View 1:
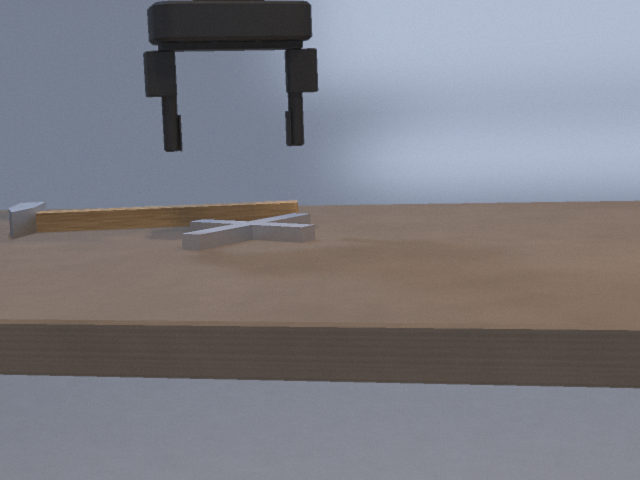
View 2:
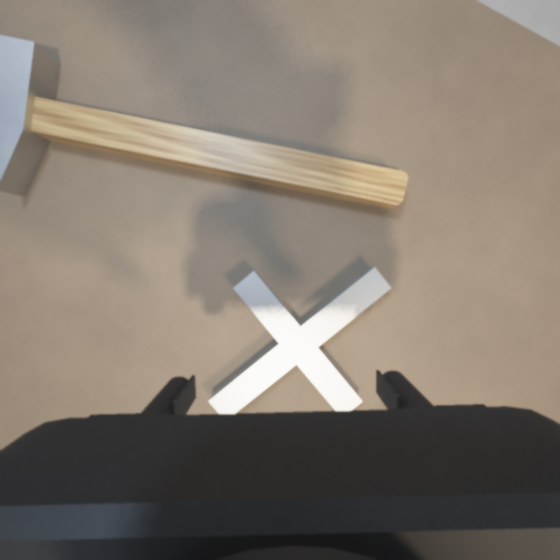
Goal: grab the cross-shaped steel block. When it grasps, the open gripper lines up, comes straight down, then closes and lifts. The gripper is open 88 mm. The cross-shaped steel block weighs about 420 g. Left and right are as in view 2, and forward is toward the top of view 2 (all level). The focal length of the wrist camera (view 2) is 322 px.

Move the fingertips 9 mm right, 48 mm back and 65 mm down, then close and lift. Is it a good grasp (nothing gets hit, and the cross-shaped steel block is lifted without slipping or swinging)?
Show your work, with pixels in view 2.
Open fingertips: (234, 414) and (359, 411)
Their height above the table: 9 mm
Way in: a finger hits the cross-shaped steel block at (225, 420).
Answer: No
